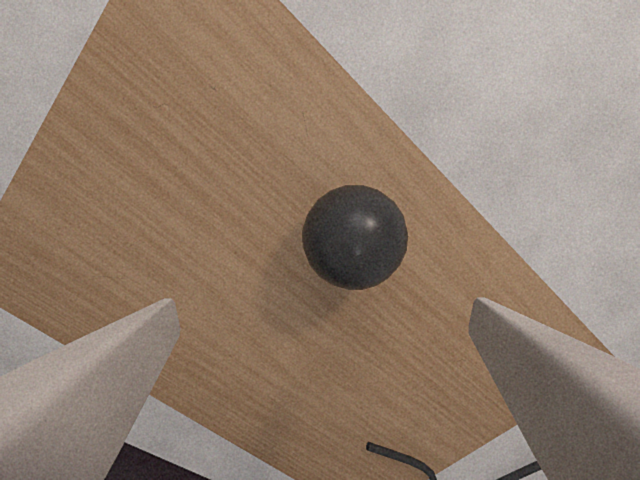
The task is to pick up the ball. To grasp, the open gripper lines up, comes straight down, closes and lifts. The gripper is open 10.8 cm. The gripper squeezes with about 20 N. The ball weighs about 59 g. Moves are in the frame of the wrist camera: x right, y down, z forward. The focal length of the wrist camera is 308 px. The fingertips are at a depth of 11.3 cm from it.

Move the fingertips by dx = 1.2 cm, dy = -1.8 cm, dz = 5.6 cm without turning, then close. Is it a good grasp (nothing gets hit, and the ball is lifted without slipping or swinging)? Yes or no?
Yes

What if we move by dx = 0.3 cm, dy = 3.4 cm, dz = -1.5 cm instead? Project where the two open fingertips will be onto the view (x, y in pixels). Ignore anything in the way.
(165, 432) and (502, 433)

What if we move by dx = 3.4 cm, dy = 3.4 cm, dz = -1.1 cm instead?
(263, 424) and (588, 425)
